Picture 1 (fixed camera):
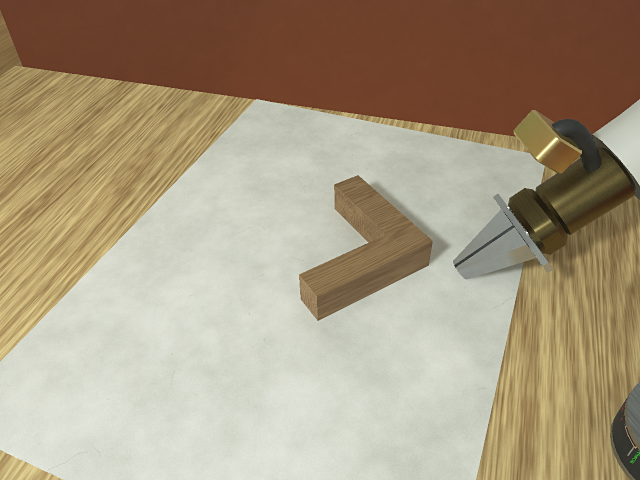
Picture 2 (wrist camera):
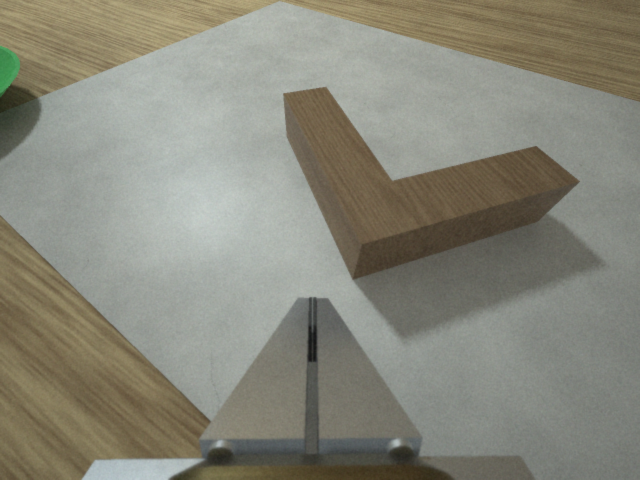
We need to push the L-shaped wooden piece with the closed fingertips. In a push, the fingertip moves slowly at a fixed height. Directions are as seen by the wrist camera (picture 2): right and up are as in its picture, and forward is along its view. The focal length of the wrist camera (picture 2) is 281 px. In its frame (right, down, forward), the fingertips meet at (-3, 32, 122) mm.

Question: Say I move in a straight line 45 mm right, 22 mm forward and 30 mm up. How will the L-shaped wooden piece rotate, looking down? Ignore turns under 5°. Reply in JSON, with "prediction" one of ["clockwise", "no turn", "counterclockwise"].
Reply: {"prediction": "counterclockwise"}
